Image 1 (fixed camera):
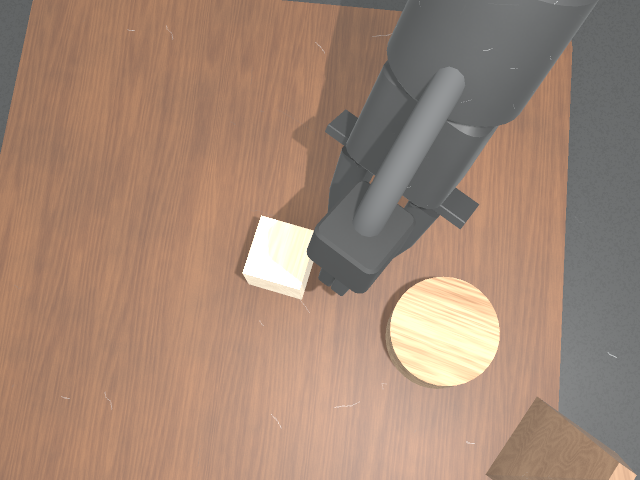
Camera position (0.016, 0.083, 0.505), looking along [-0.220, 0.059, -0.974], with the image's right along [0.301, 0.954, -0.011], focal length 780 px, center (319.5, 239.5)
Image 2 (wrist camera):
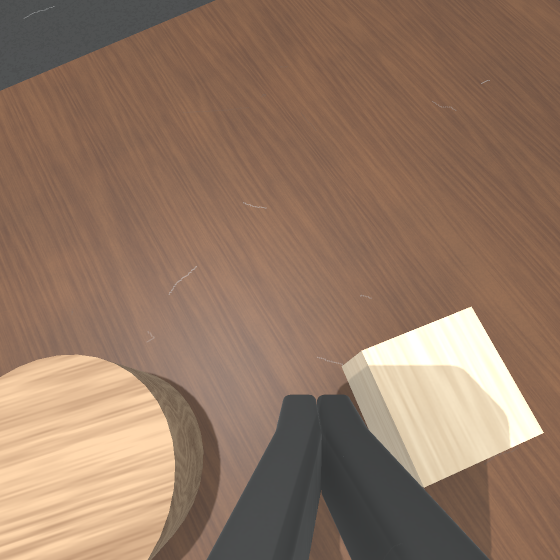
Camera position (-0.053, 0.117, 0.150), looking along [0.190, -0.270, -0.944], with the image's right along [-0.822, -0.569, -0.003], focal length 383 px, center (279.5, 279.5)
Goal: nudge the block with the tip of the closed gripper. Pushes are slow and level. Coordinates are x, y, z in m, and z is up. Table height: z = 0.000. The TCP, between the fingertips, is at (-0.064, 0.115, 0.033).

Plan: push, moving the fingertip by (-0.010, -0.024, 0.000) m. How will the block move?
It slides, and turns clockwise by about 15° (seen from above).
